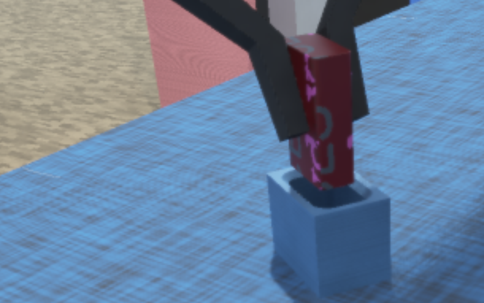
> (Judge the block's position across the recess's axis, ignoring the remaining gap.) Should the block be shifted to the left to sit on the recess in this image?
No
